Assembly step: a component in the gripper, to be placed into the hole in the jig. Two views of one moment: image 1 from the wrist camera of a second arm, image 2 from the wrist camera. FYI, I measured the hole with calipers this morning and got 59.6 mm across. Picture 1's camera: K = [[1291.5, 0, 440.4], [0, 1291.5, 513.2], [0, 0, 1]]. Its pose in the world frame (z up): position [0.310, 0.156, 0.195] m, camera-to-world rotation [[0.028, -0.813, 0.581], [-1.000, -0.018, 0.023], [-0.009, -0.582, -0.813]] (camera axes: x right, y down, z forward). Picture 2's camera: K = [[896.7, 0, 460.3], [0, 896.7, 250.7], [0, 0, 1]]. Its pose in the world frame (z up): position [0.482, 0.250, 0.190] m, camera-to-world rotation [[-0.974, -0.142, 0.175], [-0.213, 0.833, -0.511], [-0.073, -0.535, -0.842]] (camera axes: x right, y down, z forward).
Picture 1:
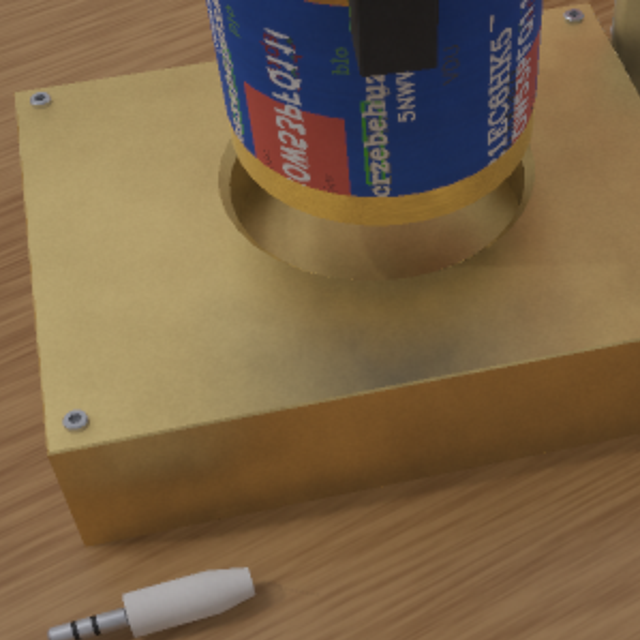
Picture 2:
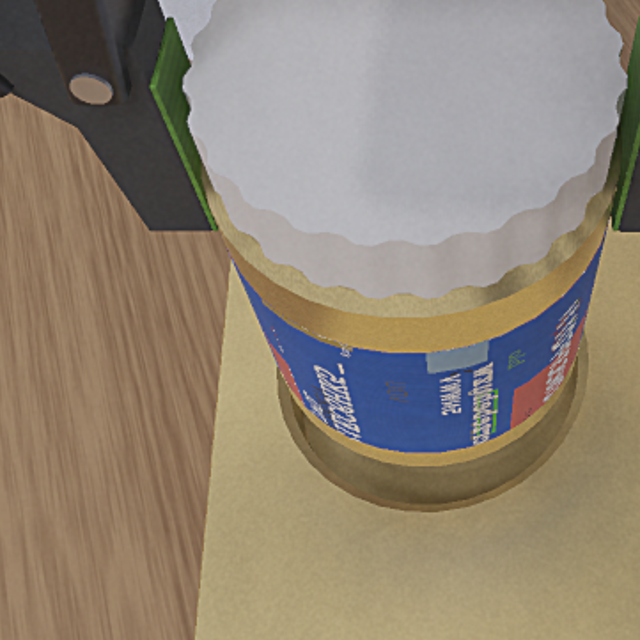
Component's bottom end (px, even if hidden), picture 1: [382, 122]
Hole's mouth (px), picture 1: [376, 168]
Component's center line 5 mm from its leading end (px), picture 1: [381, 102]
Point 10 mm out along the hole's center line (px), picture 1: [374, 127]
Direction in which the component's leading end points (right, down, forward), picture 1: [0.01, 0.53, 0.85]
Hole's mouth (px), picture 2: [431, 356]
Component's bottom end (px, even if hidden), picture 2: [428, 323]
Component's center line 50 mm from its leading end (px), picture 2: [414, 166]
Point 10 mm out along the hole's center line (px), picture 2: [426, 333]
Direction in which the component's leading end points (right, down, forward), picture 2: [0.01, 0.53, 0.85]
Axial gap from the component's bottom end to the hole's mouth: 0.011 m
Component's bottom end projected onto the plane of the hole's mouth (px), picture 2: [433, 348]
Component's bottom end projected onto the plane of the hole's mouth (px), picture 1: [385, 169]
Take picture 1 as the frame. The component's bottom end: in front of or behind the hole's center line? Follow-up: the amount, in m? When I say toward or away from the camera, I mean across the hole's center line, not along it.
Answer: 0.000 m
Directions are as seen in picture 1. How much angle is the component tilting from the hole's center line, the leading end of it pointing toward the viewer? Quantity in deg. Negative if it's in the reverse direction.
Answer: -4
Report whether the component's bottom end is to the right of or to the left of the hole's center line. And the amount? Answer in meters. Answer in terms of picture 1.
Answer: Right, 0.002 m
